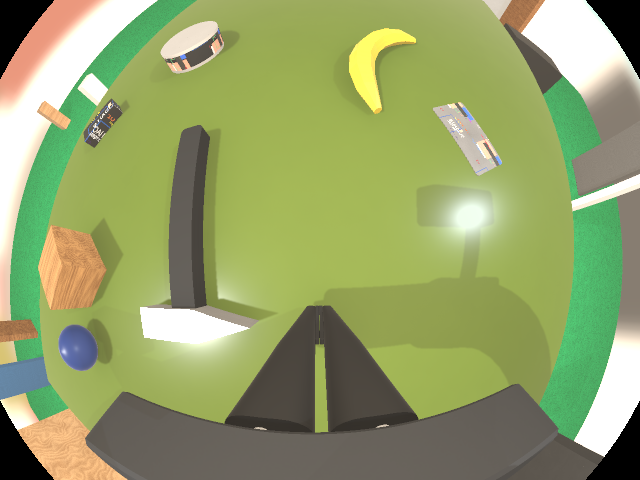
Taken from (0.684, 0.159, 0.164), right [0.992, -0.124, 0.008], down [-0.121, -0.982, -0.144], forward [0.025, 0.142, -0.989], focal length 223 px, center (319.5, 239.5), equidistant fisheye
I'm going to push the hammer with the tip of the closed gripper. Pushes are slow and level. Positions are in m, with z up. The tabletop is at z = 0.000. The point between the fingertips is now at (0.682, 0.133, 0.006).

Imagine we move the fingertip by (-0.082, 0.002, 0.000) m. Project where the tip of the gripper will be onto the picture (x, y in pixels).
(212, 312)

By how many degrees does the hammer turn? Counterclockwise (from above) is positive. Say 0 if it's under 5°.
-10
